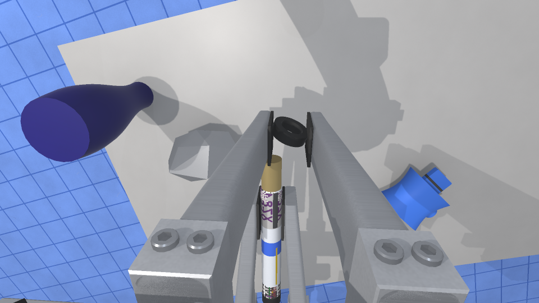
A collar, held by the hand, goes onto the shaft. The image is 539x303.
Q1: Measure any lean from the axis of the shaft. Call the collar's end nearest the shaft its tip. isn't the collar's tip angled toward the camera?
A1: no
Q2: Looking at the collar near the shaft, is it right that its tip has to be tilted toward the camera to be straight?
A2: Yes
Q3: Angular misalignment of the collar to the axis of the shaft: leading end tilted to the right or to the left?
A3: Left
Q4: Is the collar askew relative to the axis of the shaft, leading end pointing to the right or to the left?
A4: Left
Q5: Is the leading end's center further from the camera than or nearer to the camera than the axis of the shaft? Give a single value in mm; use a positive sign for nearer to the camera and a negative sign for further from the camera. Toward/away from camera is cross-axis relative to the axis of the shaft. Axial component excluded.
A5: 0.6
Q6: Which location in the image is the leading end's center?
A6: x=287, y=136
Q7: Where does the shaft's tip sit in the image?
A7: x=271, y=158
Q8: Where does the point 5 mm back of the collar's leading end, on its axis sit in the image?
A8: x=291, y=129
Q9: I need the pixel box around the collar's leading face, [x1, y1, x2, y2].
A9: [270, 125, 304, 147]
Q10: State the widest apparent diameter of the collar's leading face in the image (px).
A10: 36 px
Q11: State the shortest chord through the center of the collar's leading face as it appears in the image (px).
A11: 17 px
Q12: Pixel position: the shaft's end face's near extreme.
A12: x=271, y=163
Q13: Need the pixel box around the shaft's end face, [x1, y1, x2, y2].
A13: [260, 154, 281, 163]
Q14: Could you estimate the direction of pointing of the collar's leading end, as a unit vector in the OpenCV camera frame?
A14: [-0.36, 0.77, 0.53]
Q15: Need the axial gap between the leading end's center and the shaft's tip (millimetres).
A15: 14.7 mm
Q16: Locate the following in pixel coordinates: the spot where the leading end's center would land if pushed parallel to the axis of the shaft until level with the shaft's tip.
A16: x=287, y=159
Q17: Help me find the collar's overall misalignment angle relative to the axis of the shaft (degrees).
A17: 24 degrees
